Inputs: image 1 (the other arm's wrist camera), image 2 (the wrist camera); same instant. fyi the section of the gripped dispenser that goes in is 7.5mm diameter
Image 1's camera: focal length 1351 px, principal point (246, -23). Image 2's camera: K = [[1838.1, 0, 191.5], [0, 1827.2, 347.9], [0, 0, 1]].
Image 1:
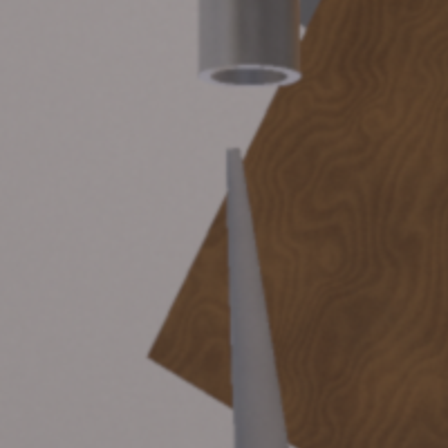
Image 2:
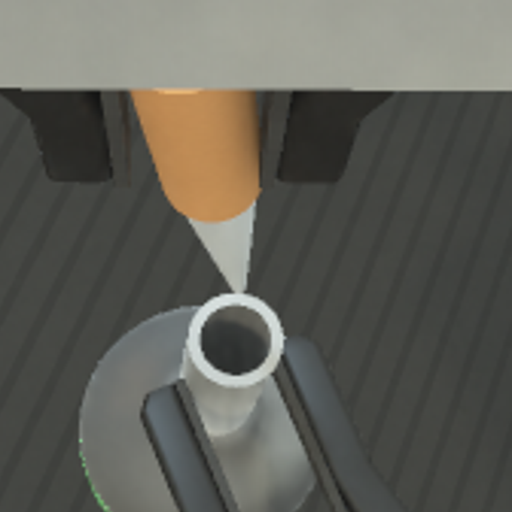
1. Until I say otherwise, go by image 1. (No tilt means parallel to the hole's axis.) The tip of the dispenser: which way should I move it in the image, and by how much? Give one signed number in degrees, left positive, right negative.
-6°
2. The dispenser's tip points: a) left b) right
a
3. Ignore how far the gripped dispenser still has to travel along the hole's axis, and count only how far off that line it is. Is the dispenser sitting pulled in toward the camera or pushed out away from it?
Pushed out away from the camera, 4.3 mm.
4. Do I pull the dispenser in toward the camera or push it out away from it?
Pull it in toward the camera, 4.3 mm.
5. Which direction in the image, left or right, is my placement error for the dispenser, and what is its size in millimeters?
Left, 1.7 mm
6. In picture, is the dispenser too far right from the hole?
No
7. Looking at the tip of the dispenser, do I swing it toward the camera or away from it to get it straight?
Away
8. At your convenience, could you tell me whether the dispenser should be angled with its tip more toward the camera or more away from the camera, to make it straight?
Away
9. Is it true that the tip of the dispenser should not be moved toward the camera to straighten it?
Yes
